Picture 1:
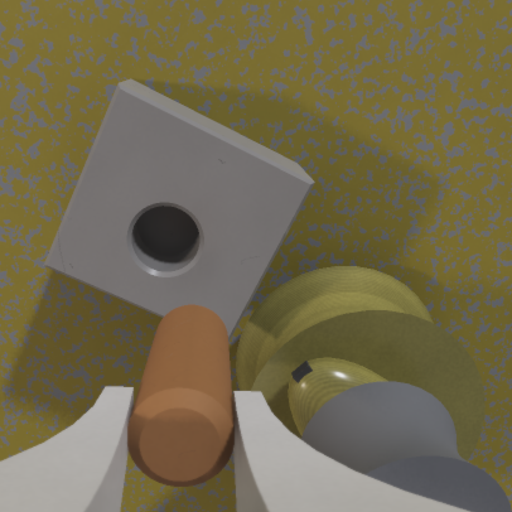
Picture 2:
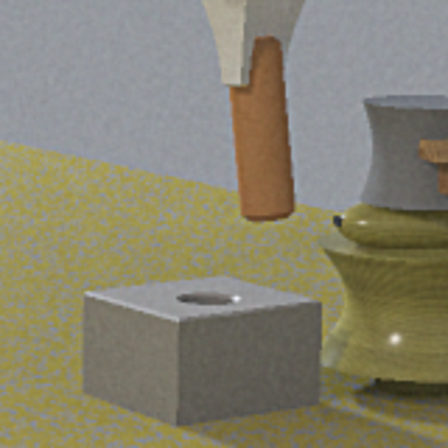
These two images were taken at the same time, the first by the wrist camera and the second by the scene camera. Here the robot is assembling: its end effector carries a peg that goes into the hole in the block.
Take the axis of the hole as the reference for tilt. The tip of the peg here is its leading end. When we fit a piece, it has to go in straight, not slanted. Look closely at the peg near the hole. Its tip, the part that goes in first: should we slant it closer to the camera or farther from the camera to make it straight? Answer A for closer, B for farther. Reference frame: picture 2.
B
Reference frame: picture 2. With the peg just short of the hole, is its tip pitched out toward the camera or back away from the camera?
Out toward the camera
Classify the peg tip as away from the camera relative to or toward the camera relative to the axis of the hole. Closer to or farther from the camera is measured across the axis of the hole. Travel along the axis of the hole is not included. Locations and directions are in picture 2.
Toward
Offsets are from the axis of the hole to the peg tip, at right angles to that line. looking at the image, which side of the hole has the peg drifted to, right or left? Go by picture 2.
right
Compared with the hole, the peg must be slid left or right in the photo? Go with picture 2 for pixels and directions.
Left
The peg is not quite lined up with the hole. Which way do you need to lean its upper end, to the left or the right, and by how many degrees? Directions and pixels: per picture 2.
To the right, 6°
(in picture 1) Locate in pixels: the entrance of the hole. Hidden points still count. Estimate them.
(165, 240)
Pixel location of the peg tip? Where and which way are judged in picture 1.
(192, 337)
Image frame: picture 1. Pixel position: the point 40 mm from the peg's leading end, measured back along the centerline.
(182, 418)
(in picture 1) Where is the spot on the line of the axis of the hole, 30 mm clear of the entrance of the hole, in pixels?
(158, 283)
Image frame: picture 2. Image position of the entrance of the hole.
(208, 298)
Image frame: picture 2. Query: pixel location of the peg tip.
(268, 218)
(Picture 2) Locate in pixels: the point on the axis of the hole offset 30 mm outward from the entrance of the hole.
(211, 189)
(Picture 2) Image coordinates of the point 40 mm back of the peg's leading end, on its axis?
(255, 70)
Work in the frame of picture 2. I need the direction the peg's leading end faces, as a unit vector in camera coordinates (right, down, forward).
[0.11, 0.98, 0.15]
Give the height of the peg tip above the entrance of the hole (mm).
22.4 mm
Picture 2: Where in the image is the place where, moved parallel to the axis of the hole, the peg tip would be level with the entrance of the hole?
(266, 300)
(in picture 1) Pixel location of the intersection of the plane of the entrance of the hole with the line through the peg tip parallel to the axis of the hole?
(192, 299)
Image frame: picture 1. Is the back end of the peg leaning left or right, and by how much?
Left, 2°
